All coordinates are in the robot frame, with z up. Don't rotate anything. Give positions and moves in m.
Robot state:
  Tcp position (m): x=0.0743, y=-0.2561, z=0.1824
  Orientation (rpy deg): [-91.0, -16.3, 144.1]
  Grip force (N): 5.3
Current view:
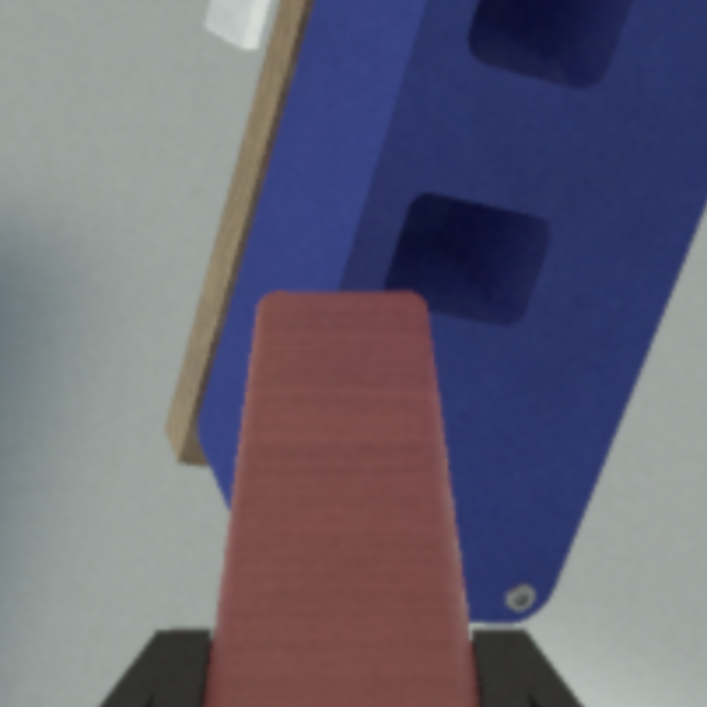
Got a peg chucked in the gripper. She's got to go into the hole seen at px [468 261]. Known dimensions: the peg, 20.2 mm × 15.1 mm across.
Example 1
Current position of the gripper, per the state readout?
x=0.0743, y=-0.2561, z=0.1824
